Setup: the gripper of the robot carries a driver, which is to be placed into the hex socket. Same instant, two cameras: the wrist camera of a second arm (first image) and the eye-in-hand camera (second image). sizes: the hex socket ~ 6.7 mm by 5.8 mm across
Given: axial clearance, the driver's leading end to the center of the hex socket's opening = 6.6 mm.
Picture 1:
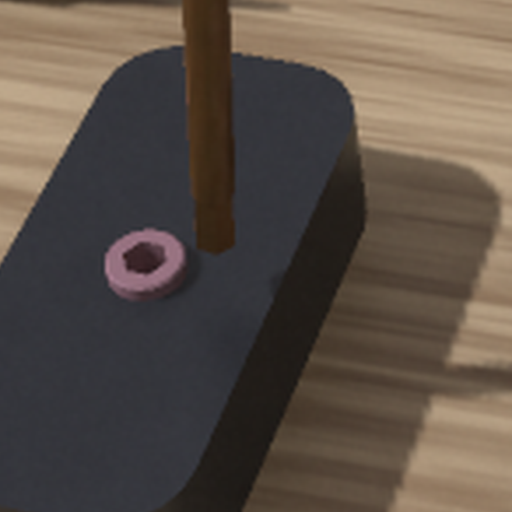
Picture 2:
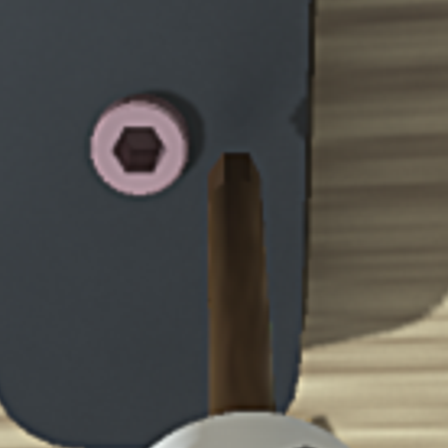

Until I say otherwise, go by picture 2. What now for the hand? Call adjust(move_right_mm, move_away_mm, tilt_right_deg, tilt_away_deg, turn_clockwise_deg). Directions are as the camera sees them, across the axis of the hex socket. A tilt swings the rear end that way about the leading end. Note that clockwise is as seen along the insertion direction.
adjust(-11.4, 2.3, -4, 5, -5)
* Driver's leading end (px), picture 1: (215, 242)
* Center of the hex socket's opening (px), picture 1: (144, 258)
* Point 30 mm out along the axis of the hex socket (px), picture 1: (109, 107)
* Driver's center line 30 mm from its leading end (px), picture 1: (209, 79)
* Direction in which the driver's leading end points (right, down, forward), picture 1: [-0.08, 0.72, 0.69]
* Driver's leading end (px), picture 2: (234, 174)
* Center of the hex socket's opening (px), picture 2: (139, 150)
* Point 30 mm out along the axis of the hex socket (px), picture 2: (109, 266)
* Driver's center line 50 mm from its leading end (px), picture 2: (240, 359)
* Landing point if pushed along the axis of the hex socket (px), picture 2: (238, 149)
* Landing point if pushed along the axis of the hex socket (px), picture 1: (221, 273)
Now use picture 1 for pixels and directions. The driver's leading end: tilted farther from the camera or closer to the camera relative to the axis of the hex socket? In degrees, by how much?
Closer, 1°
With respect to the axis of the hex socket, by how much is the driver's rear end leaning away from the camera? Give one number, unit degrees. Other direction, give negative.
1
